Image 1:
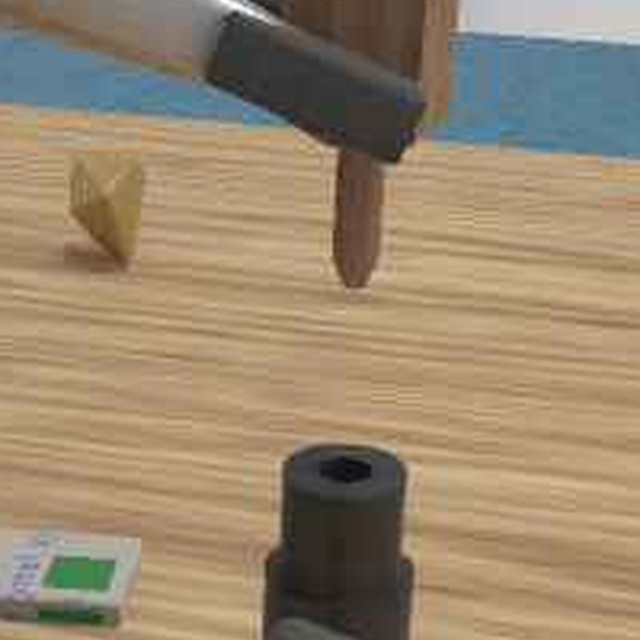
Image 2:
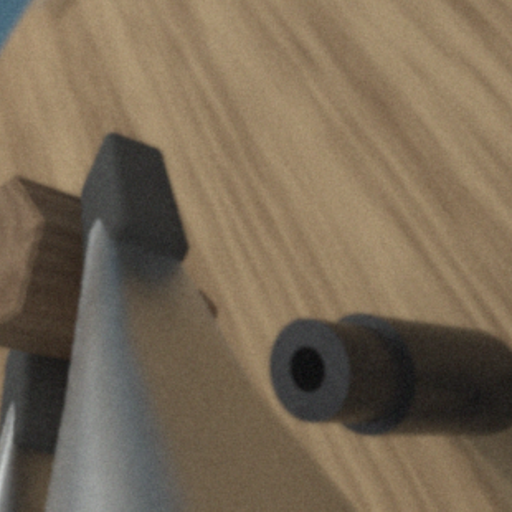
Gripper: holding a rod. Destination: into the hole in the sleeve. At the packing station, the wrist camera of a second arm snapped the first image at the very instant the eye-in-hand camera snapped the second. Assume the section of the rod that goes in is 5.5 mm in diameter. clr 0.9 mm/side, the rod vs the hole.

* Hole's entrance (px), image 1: (344, 470)
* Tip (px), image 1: (354, 283)
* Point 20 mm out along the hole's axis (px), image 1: (352, 324)
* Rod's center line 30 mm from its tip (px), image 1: (369, 25)
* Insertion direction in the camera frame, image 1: [-0.01, 0.83, 0.55]
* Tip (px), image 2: (210, 312)
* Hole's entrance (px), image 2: (307, 369)
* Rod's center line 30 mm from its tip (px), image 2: (37, 267)
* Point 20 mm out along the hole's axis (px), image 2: (219, 363)
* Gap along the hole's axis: 28.8 mm
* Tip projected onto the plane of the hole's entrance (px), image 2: (341, 328)
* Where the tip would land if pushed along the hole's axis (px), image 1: (342, 503)

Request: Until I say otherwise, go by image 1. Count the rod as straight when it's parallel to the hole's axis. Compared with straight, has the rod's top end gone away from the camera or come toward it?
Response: Toward

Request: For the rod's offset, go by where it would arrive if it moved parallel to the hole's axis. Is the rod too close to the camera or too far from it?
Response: Too close

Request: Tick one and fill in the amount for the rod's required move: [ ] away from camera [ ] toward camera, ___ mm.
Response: Away from camera, 9.6 mm
